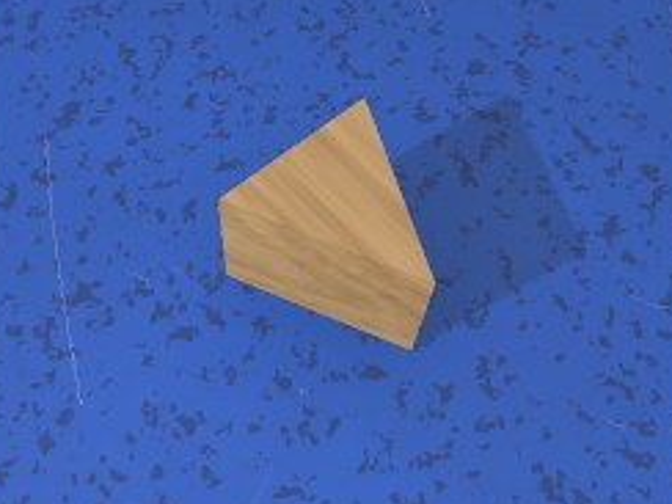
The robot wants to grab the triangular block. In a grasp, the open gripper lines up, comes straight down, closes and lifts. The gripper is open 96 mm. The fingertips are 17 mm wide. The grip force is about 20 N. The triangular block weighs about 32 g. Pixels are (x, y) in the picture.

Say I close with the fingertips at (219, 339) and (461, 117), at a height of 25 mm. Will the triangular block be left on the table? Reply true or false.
false
